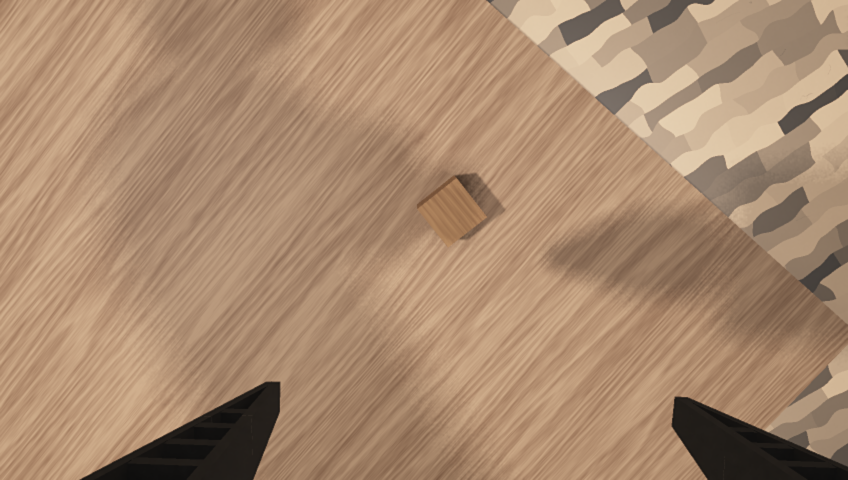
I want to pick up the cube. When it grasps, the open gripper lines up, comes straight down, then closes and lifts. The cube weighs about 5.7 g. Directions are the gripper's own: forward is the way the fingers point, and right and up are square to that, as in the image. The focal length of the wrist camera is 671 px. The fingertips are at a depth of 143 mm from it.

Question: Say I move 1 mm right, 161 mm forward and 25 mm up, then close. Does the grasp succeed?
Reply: Yes
